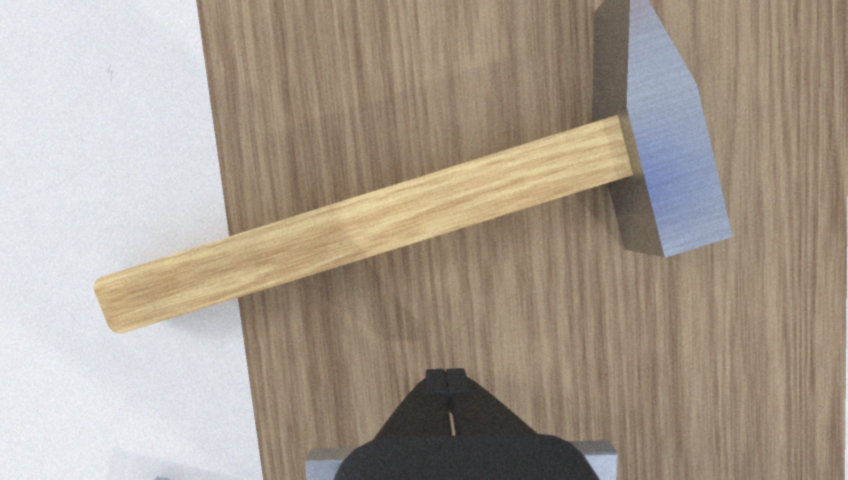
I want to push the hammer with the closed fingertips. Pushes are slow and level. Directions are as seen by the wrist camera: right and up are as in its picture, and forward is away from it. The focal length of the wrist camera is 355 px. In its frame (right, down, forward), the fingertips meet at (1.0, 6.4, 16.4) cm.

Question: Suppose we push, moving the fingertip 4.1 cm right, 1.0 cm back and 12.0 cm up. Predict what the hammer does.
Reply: It slides, and turns clockwise by about 40° (seen from above).

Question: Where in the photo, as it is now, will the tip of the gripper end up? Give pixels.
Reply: (541, 112)

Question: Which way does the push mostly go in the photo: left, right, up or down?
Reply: up

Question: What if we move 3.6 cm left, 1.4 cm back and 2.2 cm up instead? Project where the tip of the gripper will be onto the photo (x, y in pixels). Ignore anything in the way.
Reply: (362, 339)

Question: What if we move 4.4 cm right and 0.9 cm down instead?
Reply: (539, 398)

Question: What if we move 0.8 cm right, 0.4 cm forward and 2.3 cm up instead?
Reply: (460, 325)

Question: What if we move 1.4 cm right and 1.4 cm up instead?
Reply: (476, 349)

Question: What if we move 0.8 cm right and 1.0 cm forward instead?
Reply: (460, 370)

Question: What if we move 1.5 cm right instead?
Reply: (477, 378)

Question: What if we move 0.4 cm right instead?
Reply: (453, 378)
